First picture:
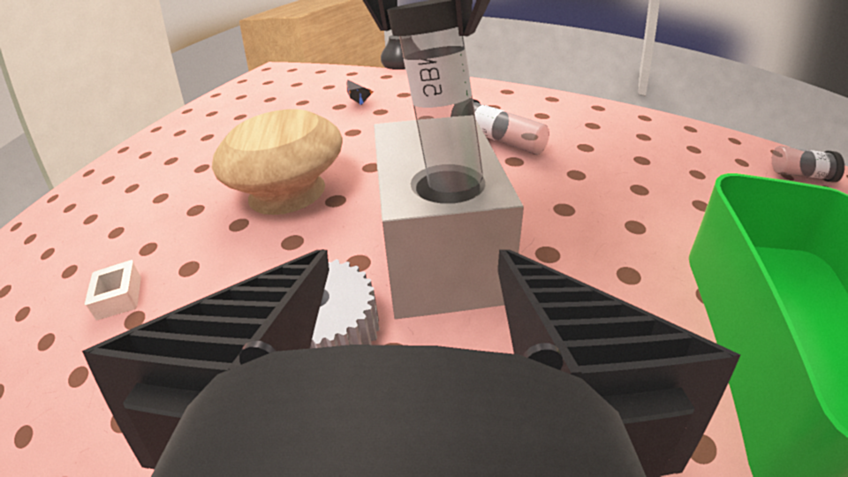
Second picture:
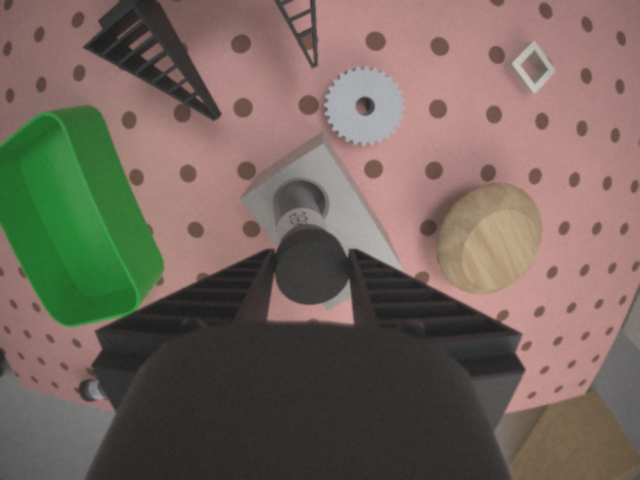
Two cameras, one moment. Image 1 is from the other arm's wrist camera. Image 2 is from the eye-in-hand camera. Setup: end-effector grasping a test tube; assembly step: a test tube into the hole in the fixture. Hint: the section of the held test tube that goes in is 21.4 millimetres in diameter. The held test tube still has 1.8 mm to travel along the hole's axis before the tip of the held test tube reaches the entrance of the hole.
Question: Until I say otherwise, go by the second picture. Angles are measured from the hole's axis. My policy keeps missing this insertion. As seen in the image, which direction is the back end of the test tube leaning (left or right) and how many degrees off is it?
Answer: Right, 9.7 degrees
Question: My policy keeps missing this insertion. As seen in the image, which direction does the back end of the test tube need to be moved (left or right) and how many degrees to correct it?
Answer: Left, 9.7 degrees
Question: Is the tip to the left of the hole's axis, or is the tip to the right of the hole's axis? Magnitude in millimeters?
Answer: Left, 4 mm
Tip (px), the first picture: (456, 181)
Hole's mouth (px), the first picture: (448, 182)
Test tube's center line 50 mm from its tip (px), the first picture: (434, 53)
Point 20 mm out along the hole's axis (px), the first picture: (447, 136)
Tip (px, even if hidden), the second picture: (293, 204)
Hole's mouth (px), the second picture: (301, 204)
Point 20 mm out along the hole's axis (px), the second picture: (298, 218)
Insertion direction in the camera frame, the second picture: [0.00, -0.41, 0.91]
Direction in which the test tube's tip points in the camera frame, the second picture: [-0.16, -0.43, 0.89]
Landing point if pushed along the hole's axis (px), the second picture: (293, 203)
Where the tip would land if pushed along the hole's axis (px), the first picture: (456, 185)
